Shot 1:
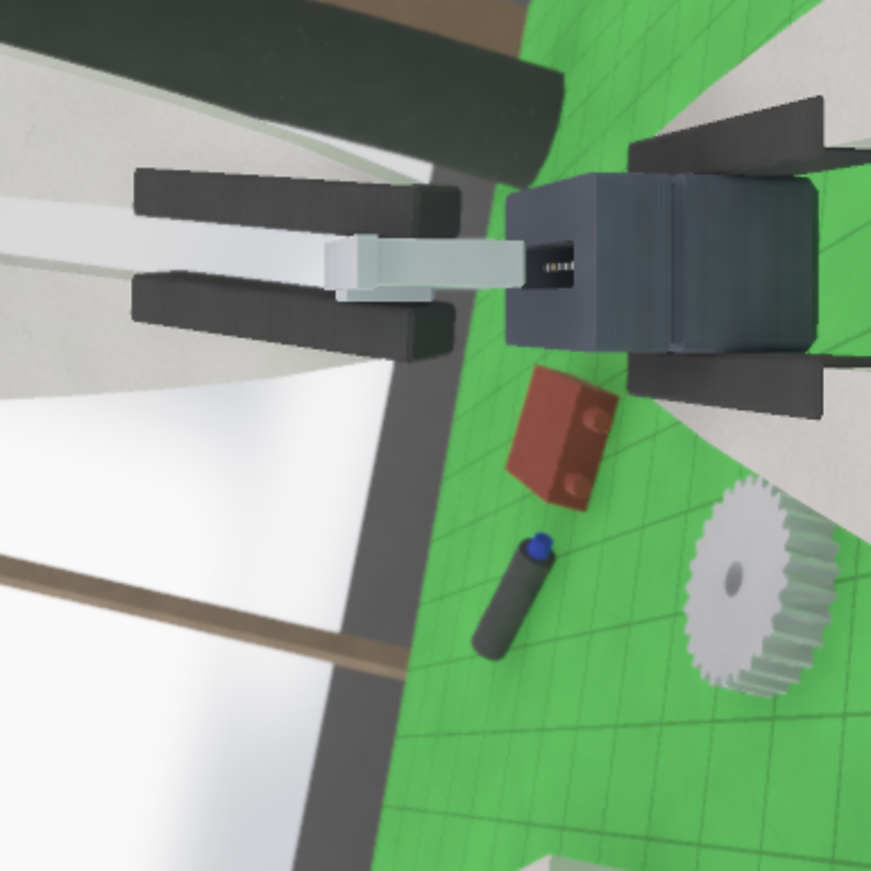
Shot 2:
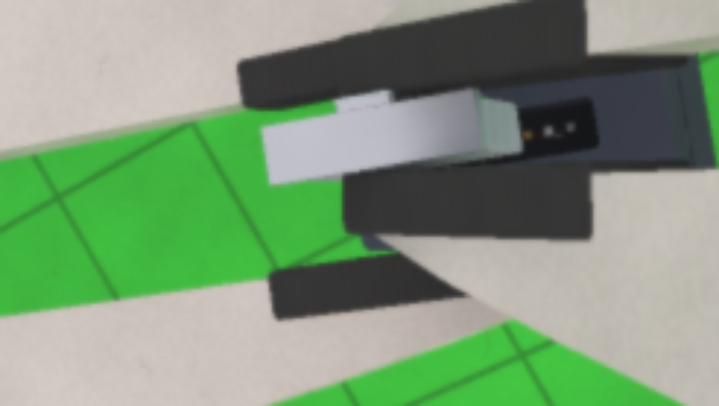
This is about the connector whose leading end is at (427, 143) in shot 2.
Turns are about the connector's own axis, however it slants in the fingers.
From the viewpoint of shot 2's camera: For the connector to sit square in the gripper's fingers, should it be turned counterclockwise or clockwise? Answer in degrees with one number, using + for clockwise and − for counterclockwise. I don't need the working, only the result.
8

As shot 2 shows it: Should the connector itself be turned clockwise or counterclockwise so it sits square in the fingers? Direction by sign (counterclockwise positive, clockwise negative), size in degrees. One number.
-8

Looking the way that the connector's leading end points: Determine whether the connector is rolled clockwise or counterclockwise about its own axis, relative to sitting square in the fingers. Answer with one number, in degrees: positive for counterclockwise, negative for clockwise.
8

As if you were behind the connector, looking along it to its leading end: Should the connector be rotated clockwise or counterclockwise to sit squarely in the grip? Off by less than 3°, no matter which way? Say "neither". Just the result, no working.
Clockwise
